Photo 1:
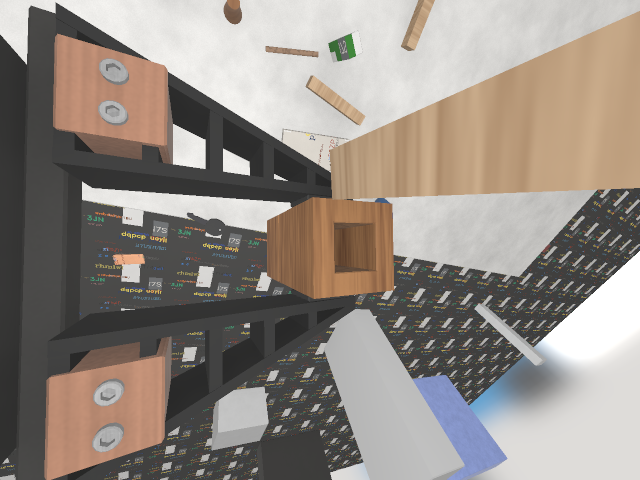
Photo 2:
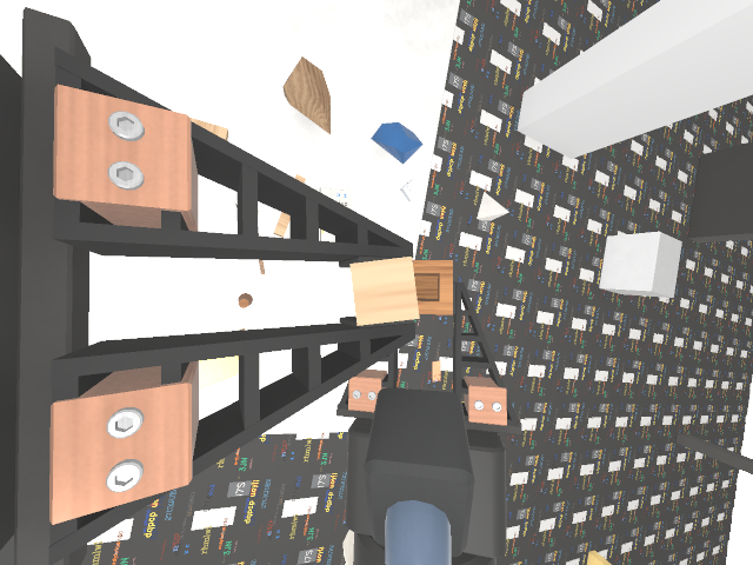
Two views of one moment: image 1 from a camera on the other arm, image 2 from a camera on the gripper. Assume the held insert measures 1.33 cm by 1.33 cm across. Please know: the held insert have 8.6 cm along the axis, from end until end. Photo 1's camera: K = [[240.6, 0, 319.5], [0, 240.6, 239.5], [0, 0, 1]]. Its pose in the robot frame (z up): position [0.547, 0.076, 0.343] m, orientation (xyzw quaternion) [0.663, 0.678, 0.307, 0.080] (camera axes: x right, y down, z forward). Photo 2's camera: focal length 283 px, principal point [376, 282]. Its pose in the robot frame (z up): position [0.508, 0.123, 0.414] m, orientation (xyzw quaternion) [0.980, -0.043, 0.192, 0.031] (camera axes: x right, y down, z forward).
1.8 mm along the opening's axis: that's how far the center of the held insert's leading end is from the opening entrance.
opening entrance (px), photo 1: [356, 247]
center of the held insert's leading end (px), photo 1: [351, 174]
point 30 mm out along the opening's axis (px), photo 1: [448, 246]
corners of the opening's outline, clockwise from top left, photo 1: [334, 222], [375, 223], [376, 270], [335, 272]
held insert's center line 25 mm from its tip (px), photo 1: [421, 160]
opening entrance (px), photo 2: [424, 287]
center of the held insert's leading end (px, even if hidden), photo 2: [384, 291]
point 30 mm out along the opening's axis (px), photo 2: [423, 286]
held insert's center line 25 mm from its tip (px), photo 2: [384, 291]
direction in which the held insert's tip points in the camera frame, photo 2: [0.03, 0.03, 1.00]
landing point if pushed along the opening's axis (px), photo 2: [384, 291]
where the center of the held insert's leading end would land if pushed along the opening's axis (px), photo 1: [348, 176]

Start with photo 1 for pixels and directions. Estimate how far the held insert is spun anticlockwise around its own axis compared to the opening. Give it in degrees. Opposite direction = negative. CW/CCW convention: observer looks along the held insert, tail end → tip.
8

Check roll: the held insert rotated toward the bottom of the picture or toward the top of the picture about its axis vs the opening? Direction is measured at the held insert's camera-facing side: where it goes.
down

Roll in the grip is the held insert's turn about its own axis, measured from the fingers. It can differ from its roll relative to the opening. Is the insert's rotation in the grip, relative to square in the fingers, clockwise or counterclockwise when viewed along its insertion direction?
Counterclockwise

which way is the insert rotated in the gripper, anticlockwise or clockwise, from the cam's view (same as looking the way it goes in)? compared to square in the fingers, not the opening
anticlockwise

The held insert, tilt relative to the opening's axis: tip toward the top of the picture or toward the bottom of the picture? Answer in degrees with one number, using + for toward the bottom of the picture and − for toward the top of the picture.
-9

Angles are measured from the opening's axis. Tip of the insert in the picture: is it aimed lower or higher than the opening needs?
higher
